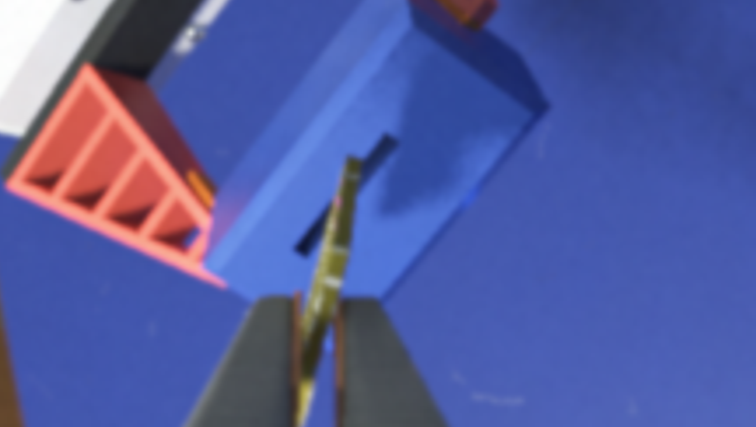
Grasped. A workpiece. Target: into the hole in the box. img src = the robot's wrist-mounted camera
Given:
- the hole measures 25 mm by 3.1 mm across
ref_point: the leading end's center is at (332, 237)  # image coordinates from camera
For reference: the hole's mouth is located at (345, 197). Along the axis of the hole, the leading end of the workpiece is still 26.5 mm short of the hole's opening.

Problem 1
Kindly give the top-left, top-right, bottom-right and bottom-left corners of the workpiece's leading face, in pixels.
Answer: (346, 153), (362, 157), (318, 317), (303, 313)
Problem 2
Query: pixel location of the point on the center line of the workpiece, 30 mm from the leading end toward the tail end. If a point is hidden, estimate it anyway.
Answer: (315, 340)
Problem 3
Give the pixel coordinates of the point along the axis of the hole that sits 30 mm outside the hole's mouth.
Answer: (350, 286)
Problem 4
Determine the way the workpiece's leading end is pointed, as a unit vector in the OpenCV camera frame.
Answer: [0.07, -0.31, 0.95]
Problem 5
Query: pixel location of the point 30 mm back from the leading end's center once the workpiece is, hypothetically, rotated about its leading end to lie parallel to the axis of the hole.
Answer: (335, 353)
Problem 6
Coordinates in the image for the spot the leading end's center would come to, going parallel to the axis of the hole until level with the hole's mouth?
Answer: (330, 164)
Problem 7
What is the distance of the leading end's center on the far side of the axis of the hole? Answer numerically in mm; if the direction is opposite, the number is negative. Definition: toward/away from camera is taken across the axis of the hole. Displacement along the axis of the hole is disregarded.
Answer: -5.6
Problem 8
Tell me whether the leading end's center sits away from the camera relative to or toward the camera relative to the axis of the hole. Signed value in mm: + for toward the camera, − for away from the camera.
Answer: +5.6
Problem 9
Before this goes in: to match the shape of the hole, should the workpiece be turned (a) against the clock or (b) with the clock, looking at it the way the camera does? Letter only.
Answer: b
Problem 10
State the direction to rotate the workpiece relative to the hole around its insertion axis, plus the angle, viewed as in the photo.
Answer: clockwise, 23°
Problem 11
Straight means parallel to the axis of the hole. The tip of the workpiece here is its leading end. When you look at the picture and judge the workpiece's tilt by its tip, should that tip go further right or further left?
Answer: The tip should go further left.
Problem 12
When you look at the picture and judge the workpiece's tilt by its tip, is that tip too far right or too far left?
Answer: The tip is too far right.
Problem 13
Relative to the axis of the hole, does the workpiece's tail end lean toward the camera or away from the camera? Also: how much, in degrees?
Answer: Toward, 3 degrees
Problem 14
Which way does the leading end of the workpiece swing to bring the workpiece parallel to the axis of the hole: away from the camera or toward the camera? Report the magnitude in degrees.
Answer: Toward, 3 degrees
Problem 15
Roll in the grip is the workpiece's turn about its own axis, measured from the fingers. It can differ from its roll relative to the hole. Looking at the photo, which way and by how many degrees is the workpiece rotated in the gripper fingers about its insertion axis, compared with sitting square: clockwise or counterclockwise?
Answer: clockwise, 13°
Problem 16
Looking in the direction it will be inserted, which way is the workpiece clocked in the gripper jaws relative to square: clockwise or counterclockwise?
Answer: Clockwise
